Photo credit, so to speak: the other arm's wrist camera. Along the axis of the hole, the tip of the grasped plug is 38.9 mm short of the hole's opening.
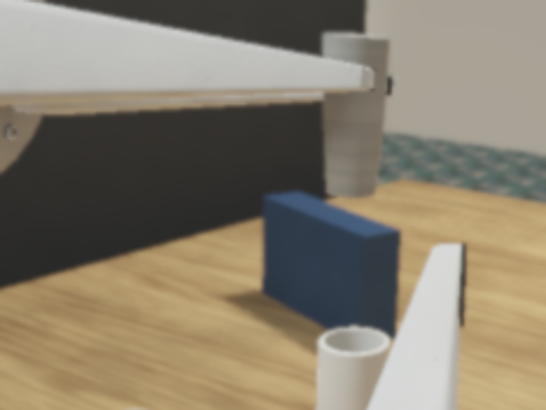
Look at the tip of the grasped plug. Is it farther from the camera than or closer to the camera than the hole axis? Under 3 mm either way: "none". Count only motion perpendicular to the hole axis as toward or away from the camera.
farther

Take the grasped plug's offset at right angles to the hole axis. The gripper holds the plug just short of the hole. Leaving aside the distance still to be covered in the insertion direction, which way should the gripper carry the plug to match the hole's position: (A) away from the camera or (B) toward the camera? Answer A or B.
B
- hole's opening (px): (354,340)
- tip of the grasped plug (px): (351,192)
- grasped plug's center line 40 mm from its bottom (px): (357,37)
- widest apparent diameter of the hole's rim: 61 px
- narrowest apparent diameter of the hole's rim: 24 px
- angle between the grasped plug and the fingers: 90°
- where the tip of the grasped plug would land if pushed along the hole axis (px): (346,333)
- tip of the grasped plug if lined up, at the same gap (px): (360,196)
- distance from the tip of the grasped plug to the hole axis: 5.5 mm
